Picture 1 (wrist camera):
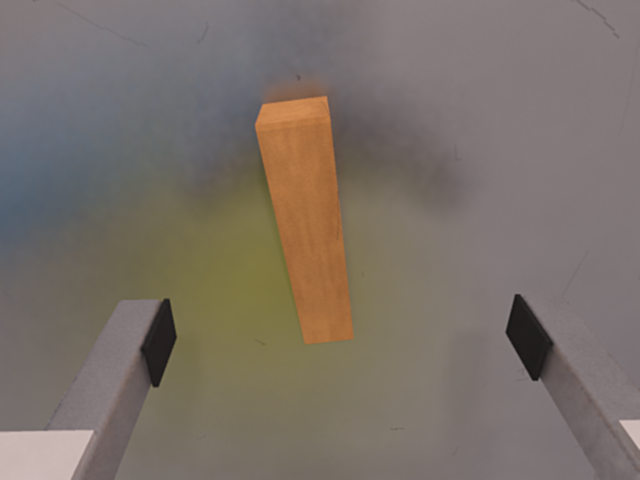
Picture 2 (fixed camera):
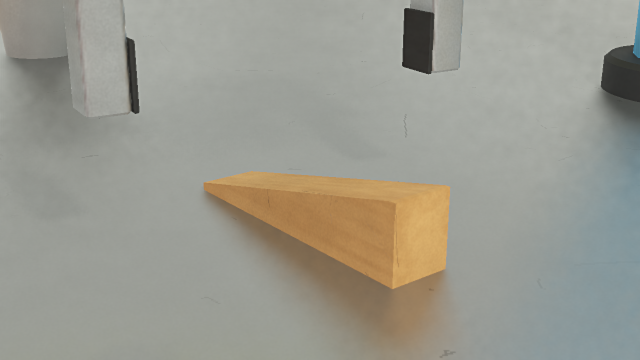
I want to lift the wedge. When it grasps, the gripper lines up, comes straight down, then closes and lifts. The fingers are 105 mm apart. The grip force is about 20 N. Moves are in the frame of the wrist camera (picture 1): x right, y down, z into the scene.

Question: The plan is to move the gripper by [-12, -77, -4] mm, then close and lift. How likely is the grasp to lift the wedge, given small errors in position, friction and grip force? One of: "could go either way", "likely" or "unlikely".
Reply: unlikely

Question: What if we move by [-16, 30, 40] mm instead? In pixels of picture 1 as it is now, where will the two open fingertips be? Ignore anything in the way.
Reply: [164, 375] and [428, 371]

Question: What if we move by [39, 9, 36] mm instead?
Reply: [304, 325] and [571, 321]

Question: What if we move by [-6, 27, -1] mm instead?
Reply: [153, 407] and [492, 401]

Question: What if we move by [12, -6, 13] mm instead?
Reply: [221, 294] and [528, 290]
